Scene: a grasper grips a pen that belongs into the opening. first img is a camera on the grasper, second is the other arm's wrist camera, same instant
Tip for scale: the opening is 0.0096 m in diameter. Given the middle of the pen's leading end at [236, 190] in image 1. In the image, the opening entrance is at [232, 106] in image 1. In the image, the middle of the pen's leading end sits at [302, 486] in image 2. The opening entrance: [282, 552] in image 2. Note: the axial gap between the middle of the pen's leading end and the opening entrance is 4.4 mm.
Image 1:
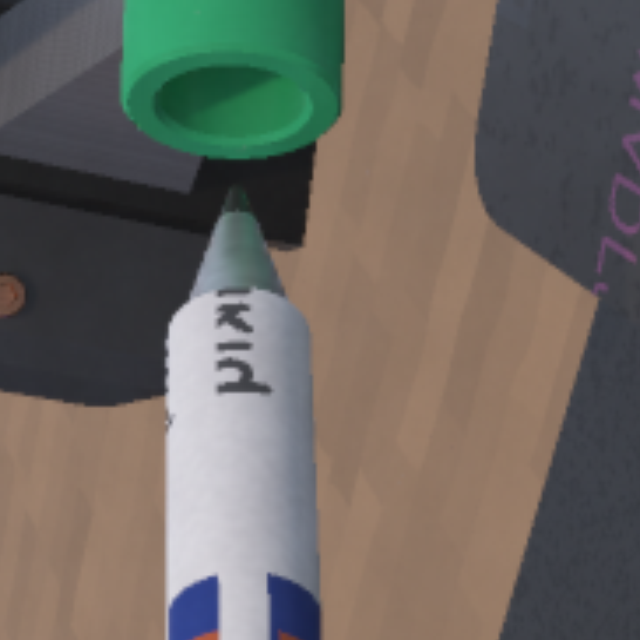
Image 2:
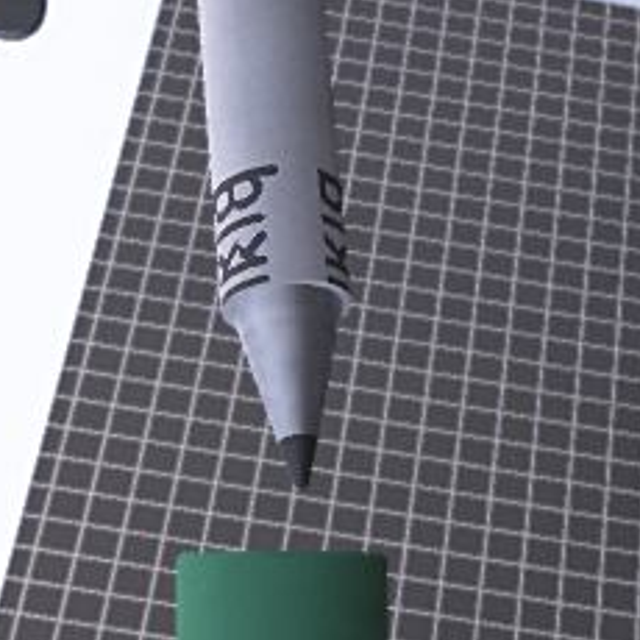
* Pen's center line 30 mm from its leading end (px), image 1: [242, 551]
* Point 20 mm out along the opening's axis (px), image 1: [227, 389]
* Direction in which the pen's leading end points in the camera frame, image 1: [-0.04, -0.80, 0.60]
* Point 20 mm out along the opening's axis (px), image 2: [280, 258]
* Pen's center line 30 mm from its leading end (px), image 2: [268, 85]
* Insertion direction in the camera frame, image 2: [0.00, 1.00, 0.05]
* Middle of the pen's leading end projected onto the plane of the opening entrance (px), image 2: [302, 552]
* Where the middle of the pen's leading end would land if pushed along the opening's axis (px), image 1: [237, 131]

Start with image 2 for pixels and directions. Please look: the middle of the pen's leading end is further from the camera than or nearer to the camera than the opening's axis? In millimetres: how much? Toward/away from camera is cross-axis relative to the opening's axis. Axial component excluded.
Nearer, 2.9 mm

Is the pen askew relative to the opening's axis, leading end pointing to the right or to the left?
Right

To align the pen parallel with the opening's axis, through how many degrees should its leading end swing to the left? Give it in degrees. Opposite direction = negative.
+4

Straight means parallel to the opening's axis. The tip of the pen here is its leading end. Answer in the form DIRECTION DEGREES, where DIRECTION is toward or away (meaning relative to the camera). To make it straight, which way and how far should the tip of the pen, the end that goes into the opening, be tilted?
away 17

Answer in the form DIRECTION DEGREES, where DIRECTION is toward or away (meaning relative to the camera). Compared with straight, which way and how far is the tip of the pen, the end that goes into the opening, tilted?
toward 17
